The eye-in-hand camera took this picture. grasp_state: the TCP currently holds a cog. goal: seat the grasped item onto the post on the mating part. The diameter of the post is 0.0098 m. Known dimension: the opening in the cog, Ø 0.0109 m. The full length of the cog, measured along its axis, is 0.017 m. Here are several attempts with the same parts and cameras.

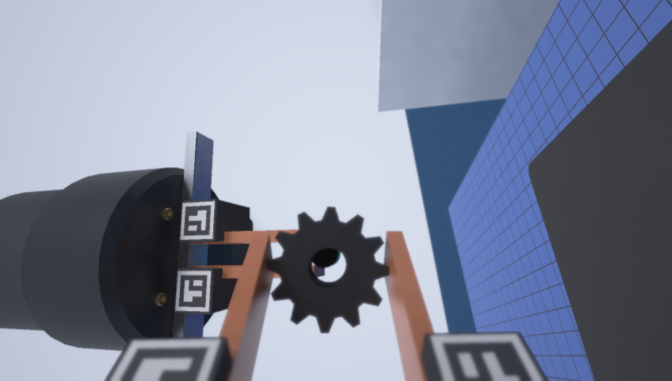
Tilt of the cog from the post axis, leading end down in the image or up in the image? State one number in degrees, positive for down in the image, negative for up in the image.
-1
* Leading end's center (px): (328, 264)
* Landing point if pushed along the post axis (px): (329, 264)

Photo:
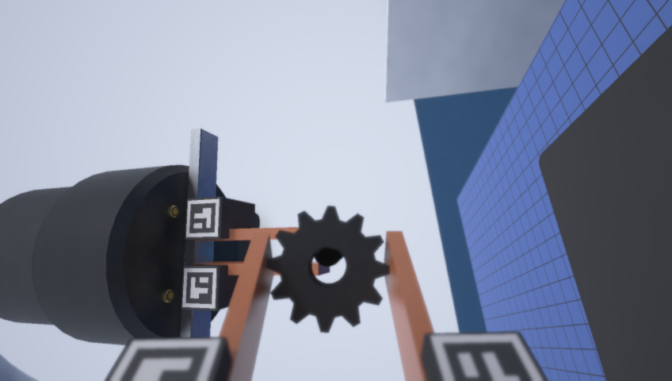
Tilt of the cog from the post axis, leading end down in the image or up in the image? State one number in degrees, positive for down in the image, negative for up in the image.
+2
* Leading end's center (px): (328, 265)
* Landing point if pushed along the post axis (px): (329, 265)

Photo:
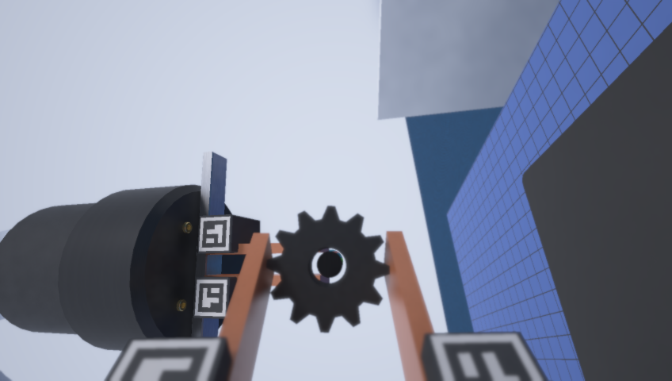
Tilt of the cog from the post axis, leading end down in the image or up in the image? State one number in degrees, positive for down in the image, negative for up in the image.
0
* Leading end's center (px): (328, 265)
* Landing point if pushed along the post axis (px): (329, 264)

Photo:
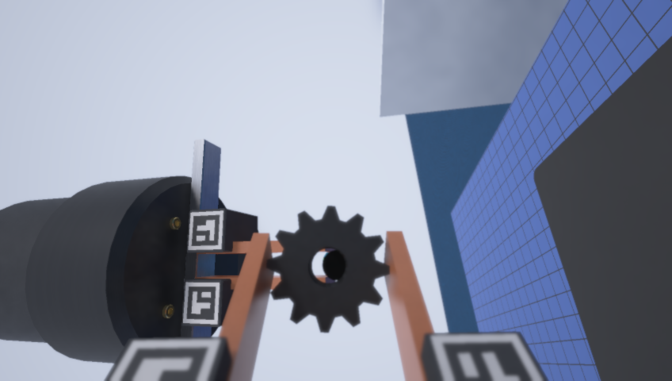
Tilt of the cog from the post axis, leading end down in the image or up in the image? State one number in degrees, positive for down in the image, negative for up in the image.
0
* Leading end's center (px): (328, 265)
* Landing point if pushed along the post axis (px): (328, 265)

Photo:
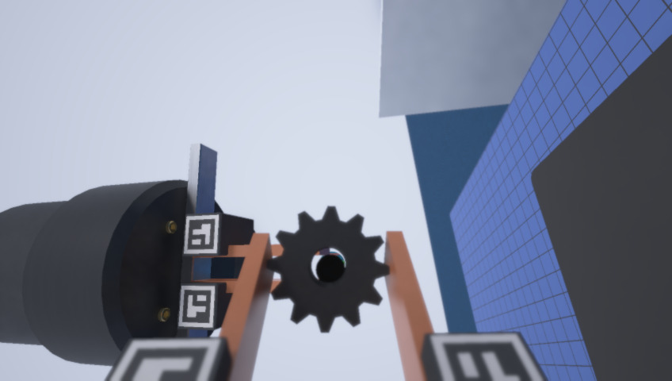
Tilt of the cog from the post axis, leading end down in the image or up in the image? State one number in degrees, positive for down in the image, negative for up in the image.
0
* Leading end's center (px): (328, 265)
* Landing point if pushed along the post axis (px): (328, 265)

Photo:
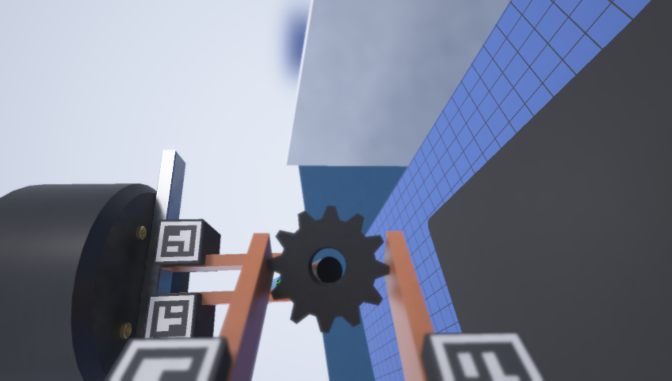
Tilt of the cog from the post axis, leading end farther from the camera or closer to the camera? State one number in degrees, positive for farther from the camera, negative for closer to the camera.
+21
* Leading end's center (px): (328, 265)
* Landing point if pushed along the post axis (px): (319, 269)

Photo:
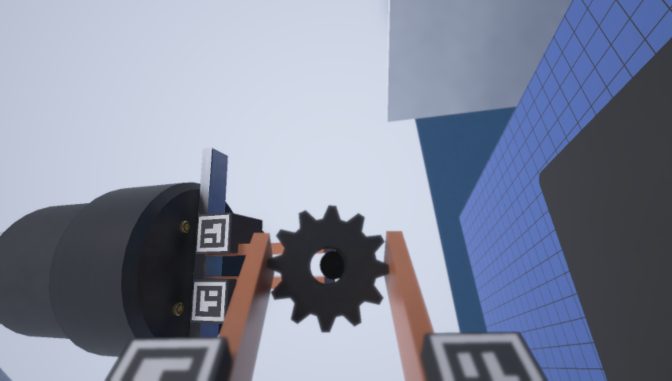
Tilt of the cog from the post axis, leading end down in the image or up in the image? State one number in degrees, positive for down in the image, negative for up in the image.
0
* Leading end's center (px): (327, 265)
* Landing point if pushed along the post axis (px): (328, 265)

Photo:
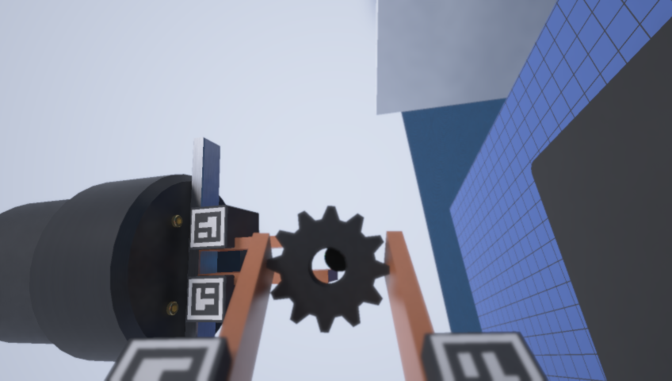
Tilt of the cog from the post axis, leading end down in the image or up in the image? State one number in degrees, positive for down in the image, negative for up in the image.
0
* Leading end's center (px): (328, 265)
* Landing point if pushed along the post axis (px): (329, 265)
